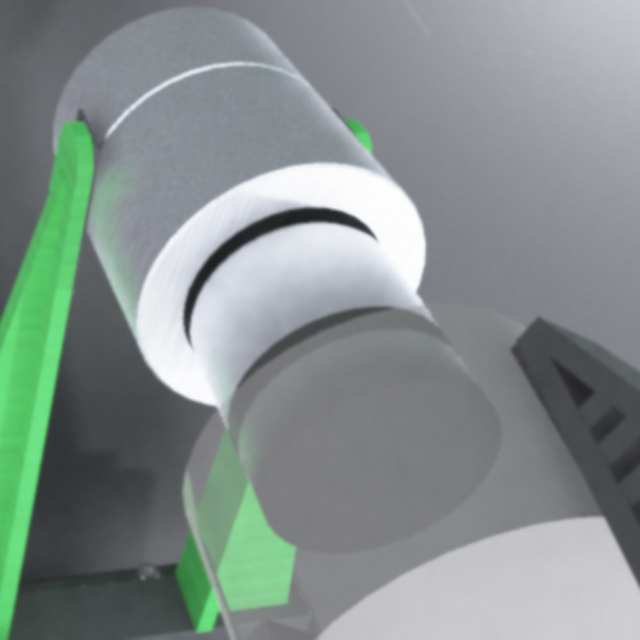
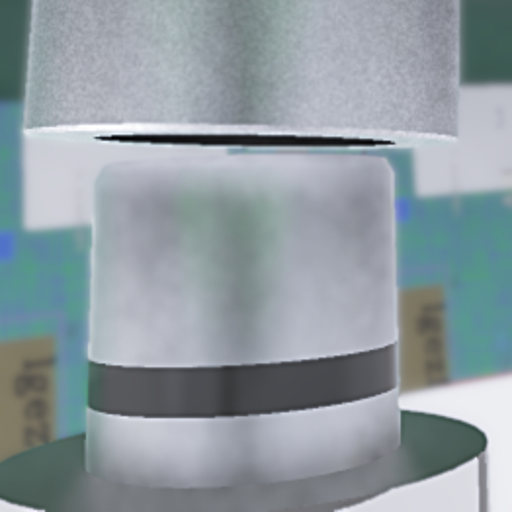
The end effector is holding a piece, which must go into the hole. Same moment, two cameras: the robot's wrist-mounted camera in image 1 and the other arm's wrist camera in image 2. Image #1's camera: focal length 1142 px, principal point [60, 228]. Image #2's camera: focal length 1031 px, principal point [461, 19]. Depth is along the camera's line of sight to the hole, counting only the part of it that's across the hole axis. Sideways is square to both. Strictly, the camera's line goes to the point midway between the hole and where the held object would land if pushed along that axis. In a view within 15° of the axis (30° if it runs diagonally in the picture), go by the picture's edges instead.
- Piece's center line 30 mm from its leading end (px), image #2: [247, 491]
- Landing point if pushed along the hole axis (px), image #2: [249, 141]
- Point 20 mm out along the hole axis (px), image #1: [350, 398]
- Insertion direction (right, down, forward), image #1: [-0.24, -0.57, 0.78]
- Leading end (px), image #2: [248, 163]
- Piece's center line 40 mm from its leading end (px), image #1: [424, 550]

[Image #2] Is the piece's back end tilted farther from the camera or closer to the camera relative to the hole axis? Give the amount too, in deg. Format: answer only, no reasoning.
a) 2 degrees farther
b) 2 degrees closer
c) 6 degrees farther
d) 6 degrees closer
b

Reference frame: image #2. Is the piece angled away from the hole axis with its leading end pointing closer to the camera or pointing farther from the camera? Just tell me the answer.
Farther
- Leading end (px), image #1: [290, 305]
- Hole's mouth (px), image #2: [249, 141]
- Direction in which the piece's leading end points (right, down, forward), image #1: [-0.20, -0.59, 0.78]
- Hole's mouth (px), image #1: [284, 295]
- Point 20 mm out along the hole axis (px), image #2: [240, 354]
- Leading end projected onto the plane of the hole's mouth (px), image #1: [284, 295]

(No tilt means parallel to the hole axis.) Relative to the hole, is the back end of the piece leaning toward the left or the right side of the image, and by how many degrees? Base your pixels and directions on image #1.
Toward the left side, 3 degrees

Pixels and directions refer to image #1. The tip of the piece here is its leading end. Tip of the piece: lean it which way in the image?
Left
